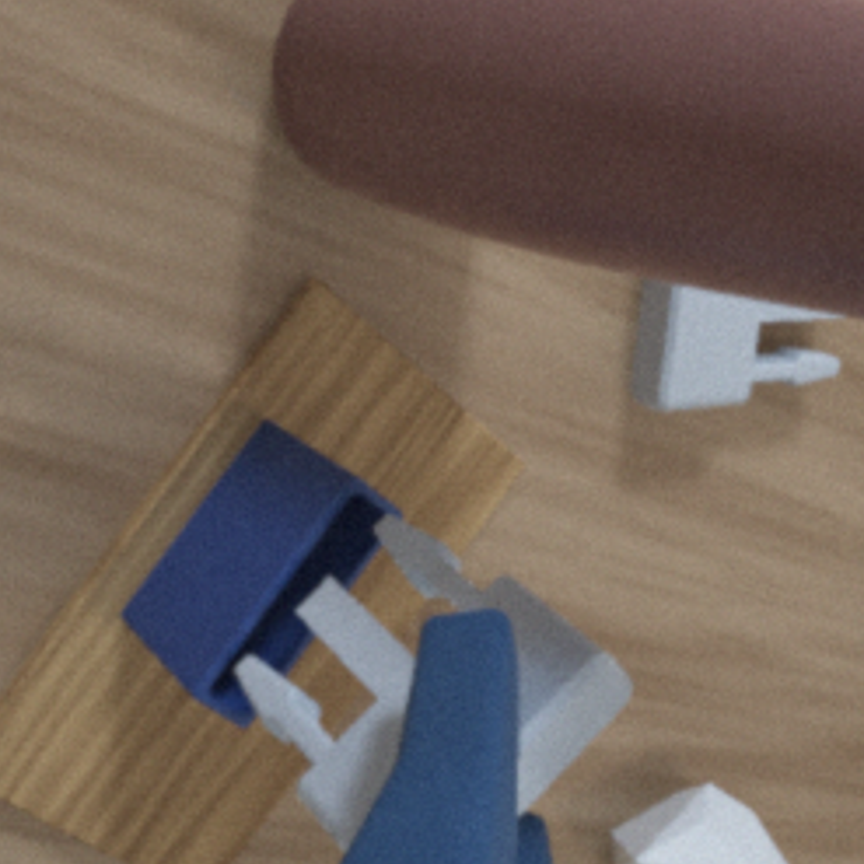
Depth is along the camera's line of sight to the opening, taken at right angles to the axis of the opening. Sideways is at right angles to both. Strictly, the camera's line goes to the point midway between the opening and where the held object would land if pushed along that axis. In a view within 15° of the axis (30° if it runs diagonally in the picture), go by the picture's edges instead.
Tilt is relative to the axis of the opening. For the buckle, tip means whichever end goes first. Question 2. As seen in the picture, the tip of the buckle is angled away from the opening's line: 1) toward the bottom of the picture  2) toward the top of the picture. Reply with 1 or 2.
2
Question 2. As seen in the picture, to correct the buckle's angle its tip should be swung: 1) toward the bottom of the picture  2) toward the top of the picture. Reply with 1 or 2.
1
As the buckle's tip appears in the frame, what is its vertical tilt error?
Tip tilted up
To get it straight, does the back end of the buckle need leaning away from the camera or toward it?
Toward the camera
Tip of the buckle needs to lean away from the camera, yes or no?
Yes
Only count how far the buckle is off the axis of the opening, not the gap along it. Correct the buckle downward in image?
Yes
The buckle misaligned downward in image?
No
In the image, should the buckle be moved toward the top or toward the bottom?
Bottom
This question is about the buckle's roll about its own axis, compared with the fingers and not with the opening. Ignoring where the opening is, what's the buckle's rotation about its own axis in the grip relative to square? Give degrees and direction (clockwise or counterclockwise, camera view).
30° counterclockwise
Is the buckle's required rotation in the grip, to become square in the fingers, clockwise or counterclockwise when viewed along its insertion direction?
Clockwise
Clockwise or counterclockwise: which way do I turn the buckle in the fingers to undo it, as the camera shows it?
clockwise
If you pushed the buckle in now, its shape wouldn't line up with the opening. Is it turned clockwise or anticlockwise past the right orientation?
It's turned clockwise past it.
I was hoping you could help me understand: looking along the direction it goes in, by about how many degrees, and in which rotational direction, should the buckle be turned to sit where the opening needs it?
7° counterclockwise
